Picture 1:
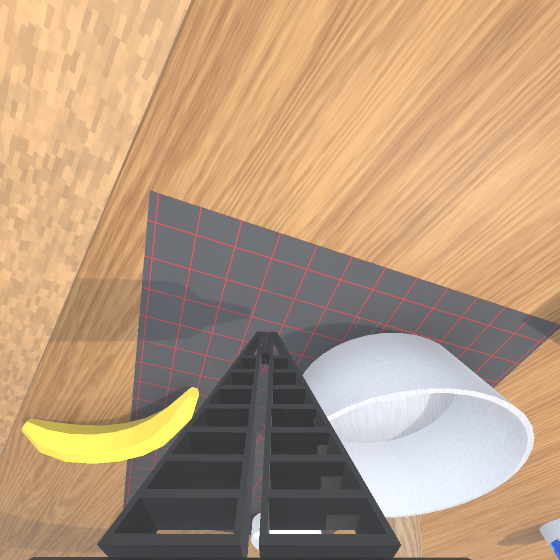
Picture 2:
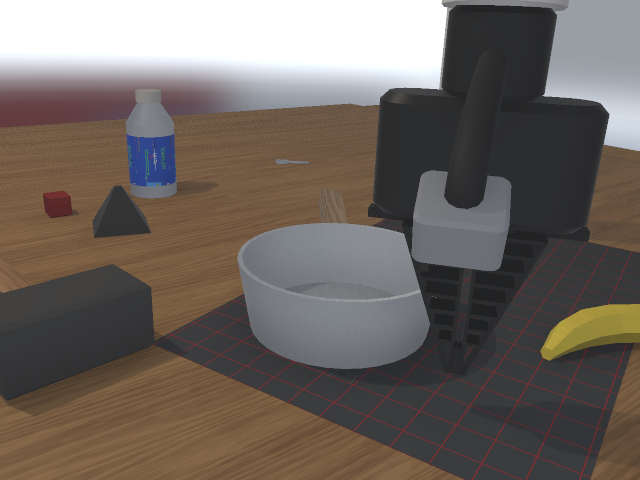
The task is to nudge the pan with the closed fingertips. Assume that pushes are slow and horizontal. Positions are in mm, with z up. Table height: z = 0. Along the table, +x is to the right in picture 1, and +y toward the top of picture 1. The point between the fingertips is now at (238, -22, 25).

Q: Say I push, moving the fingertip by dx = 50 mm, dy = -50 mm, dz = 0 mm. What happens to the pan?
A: It slides along with almost no turn.

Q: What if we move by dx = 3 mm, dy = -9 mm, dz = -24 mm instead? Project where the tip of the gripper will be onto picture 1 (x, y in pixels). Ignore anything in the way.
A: (273, 323)

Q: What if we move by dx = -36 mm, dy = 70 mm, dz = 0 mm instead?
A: (185, 218)

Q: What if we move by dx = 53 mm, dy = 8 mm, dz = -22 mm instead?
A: (348, 304)

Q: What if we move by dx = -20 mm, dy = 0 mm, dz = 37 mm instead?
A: (219, 390)

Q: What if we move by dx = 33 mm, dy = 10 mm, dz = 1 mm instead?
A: (324, 324)

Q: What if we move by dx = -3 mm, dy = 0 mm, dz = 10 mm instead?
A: (260, 349)

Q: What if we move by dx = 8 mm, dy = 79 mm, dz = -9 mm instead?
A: (281, 194)

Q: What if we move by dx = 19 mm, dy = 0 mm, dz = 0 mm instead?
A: (298, 337)
